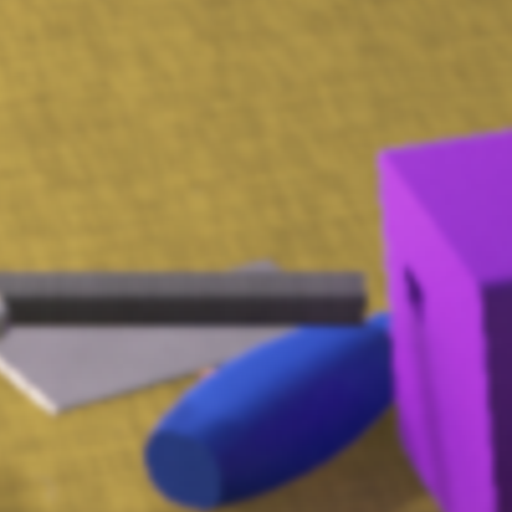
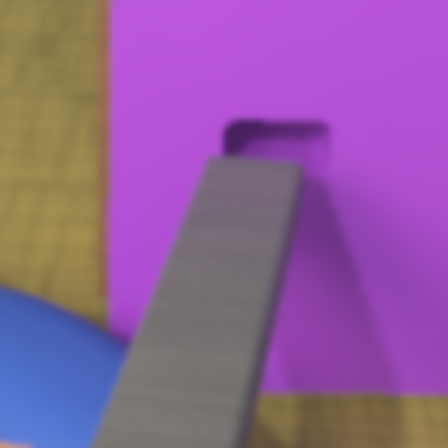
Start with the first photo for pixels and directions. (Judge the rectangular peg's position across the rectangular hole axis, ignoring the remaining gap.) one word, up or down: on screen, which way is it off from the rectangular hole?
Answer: up
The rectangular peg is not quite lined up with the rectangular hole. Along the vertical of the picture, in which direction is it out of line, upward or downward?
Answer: Upward
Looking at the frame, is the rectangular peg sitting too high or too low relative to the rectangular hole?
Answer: Too high
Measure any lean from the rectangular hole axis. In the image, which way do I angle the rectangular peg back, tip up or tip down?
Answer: Tip up
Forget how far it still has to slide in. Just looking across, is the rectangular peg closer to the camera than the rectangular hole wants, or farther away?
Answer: farther away
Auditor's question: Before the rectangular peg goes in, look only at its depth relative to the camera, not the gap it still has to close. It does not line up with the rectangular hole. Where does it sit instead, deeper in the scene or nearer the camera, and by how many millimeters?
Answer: Deeper in the scene, 3.1 mm
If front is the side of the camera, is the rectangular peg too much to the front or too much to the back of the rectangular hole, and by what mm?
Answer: Too much to the back, 3.1 mm.
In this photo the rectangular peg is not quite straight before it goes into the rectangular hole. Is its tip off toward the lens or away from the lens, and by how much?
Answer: Toward the lens, 7.9°
